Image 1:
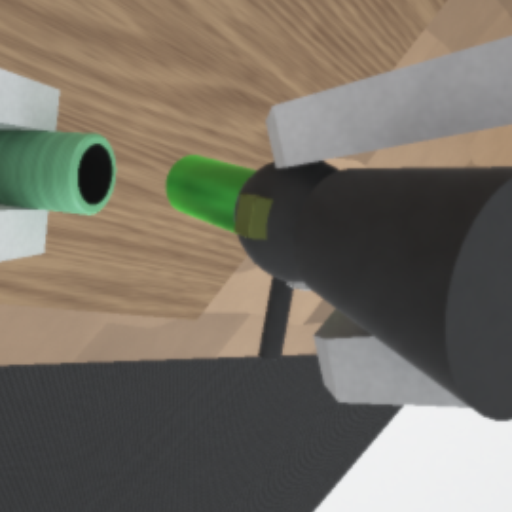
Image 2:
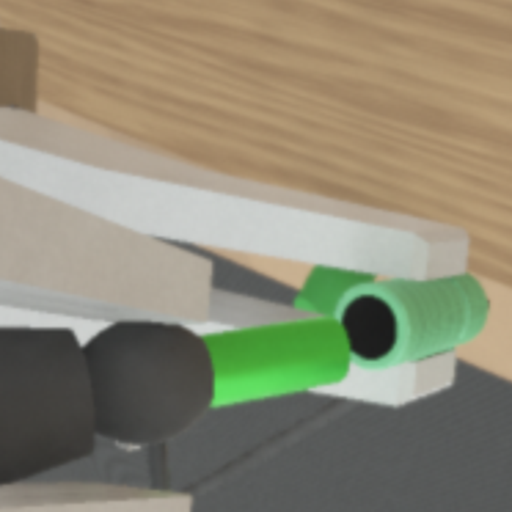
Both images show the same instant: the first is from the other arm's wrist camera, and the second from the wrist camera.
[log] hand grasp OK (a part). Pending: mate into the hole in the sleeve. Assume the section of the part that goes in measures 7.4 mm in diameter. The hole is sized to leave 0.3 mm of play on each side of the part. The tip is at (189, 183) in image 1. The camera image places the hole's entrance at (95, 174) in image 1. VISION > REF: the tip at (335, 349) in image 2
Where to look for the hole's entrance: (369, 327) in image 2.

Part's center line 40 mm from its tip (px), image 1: (464, 272)
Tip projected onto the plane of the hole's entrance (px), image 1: (108, 176)
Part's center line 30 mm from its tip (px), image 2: (47, 396)
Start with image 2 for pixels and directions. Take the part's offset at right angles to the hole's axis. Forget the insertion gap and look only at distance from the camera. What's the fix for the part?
Move it away from the camera.
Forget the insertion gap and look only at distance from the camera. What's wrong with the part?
Too close to the camera.
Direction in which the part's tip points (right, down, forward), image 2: [0.86, -0.14, 0.48]
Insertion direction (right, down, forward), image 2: [0.48, -0.13, 0.87]
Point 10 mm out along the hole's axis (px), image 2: (322, 339)
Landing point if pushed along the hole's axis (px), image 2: (391, 334)
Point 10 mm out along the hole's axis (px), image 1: (163, 179)
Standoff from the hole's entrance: 12.1 mm
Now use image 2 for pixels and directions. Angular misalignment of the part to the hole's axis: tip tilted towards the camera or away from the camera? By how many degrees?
Towards, 31°
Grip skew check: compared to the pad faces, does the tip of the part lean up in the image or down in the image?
Up
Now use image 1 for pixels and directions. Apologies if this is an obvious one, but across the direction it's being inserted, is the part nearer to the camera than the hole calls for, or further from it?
further
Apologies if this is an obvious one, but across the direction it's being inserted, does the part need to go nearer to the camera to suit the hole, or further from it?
nearer
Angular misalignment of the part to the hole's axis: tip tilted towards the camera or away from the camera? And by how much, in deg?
Away, 31°
